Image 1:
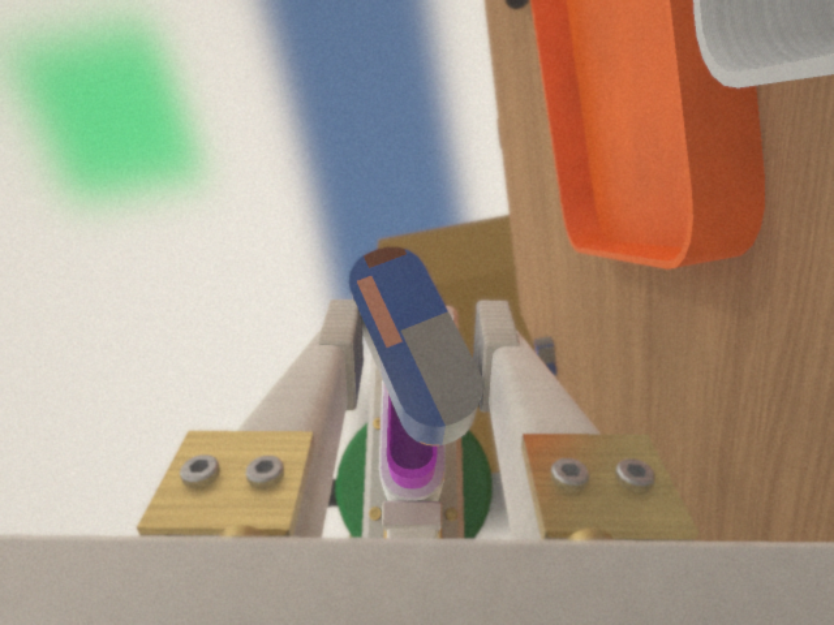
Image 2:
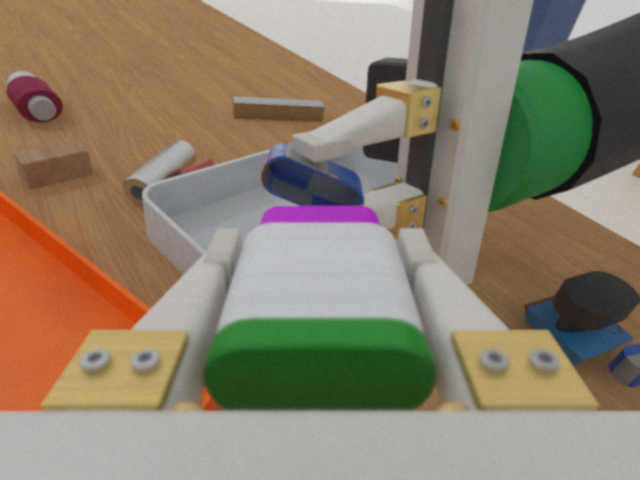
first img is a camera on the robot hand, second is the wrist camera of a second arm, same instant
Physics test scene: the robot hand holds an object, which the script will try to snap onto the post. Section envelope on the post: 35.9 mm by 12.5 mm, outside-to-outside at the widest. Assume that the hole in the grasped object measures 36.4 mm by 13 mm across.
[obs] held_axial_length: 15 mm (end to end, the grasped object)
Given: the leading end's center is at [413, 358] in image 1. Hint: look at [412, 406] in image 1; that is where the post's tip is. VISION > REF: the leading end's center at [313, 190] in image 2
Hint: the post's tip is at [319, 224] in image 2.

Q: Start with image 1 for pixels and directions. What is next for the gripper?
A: Twist the object 24.4 degrees clockwise, as seen from its back end. Move the object 2.4 mm closer to the camera. Then slide it straight on.
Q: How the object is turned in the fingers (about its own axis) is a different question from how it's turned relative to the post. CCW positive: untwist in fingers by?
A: -24.4°
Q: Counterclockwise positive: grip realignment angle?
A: -24.4°
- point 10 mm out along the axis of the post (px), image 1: [412, 394]
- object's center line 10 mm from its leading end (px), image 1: [412, 340]
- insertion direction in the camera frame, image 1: [0.00, 0.44, 0.90]
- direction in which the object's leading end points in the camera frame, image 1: [0.00, 0.44, 0.90]
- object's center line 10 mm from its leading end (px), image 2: [313, 180]
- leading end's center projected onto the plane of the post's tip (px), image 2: [312, 225]
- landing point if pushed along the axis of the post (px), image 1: [413, 397]
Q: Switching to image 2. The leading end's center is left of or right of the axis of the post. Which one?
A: left
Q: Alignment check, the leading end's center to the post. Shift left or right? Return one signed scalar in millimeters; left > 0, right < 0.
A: -2.4
